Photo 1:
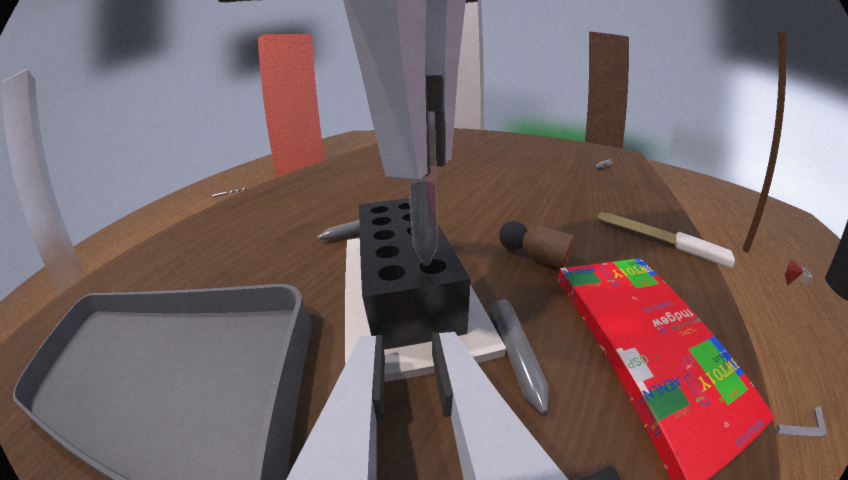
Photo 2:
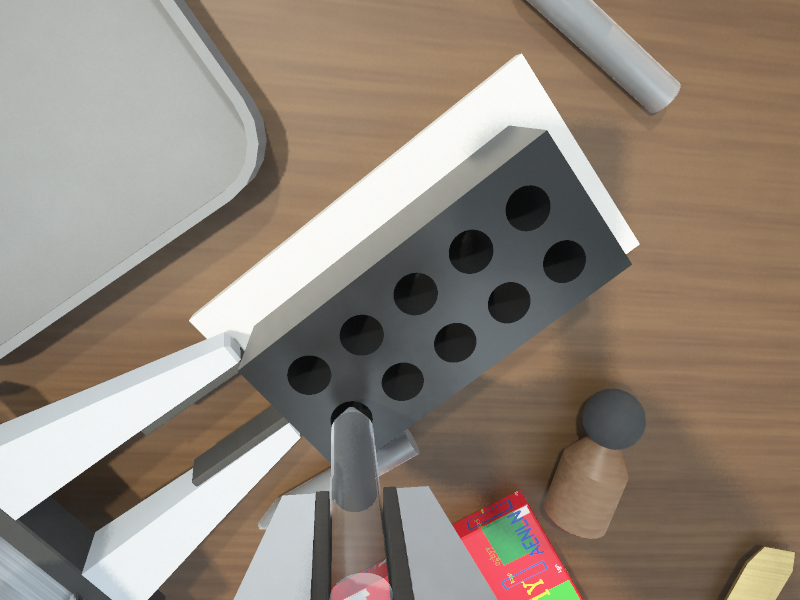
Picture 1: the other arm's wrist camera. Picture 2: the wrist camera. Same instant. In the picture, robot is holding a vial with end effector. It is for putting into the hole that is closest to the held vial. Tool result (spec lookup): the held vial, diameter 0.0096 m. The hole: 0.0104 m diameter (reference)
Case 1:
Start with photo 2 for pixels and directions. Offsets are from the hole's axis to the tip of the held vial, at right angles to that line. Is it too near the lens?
Yes
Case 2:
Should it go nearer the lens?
No
